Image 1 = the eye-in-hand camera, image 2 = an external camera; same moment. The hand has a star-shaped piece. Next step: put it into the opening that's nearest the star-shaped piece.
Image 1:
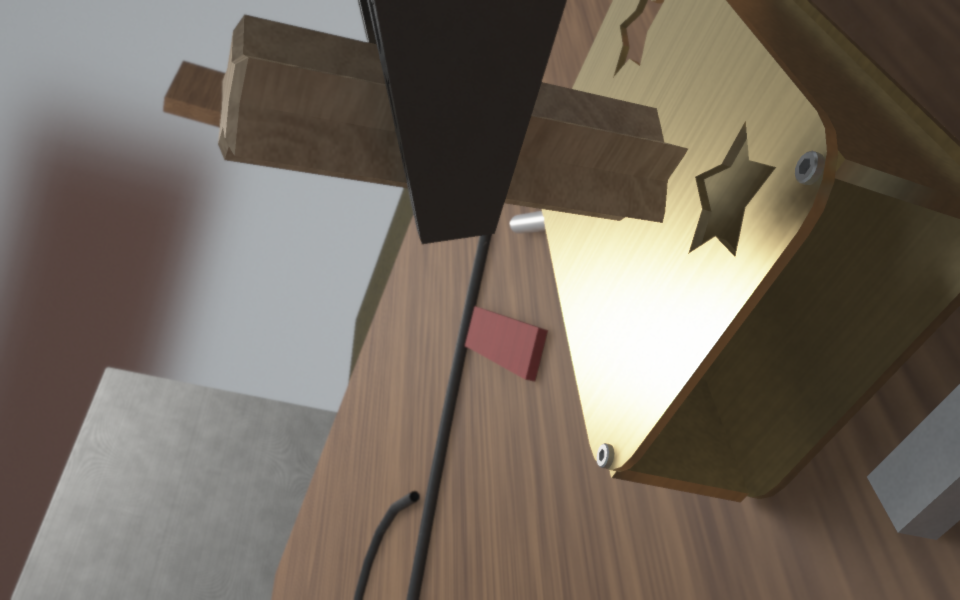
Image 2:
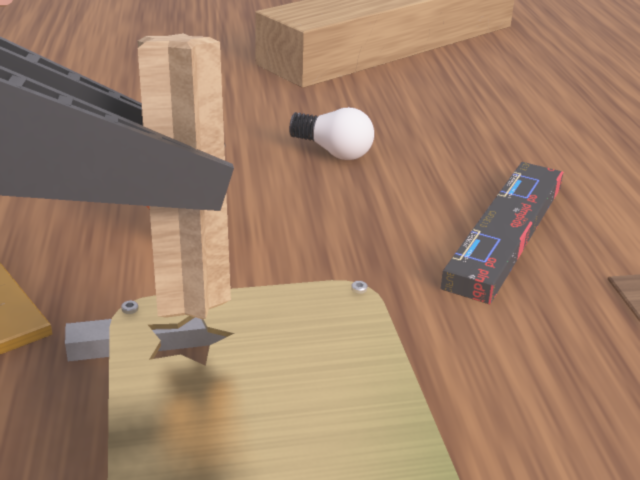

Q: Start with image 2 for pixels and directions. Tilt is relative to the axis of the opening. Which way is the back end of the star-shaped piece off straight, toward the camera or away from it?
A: Away from the camera, by 12°.

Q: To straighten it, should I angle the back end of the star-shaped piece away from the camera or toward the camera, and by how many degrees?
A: Toward the camera, 12 degrees

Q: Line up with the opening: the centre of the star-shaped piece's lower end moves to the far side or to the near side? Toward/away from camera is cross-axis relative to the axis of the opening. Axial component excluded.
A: far side

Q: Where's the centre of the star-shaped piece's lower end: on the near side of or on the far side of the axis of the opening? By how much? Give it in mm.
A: near side, 3.0 mm

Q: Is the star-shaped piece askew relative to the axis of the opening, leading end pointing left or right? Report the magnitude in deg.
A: 0 deg
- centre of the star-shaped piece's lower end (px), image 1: (653, 172)
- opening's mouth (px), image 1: (726, 195)
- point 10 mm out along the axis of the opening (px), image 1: (673, 179)
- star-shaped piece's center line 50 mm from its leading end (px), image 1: (360, 117)
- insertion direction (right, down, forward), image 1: [0.94, 0.23, 0.26]
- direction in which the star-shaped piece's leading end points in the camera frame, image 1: [0.91, 0.09, 0.41]
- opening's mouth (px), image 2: (187, 337)
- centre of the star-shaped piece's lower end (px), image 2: (190, 307)
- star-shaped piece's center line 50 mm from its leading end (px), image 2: (179, 115)
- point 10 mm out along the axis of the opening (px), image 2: (185, 307)
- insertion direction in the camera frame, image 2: [-0.03, 0.84, 0.53]
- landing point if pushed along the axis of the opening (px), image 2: (192, 344)
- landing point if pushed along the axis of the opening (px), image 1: (716, 192)

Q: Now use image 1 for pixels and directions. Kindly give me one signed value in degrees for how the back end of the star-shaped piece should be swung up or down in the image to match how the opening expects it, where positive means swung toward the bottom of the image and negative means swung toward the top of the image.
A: -5°

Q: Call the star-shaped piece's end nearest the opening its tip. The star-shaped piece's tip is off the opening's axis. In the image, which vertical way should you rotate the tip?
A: Down
